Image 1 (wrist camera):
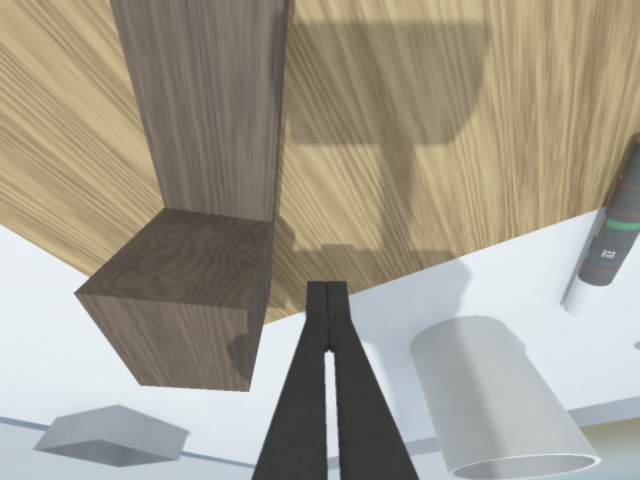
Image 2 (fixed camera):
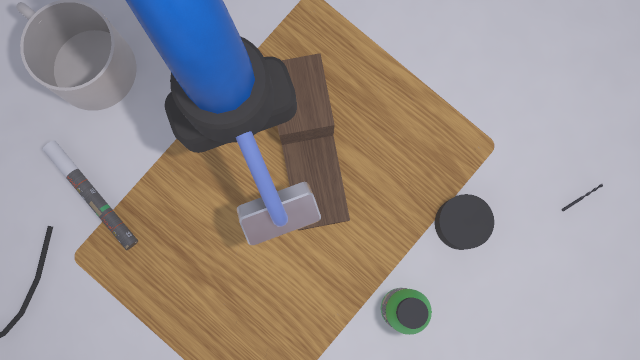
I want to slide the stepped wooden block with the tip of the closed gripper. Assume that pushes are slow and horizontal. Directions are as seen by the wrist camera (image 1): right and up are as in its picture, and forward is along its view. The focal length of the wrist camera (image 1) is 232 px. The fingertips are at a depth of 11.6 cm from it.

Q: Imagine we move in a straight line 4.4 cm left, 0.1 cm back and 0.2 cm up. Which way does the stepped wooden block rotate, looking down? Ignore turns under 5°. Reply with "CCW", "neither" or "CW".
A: neither

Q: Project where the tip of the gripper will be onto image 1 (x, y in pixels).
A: (237, 282)

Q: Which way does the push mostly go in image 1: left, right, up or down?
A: left

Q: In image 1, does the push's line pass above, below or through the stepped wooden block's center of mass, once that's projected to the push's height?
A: Through it

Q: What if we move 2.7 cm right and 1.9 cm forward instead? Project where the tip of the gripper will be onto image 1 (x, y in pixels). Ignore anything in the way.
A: (371, 278)

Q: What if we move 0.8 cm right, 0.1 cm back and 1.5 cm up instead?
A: (343, 255)
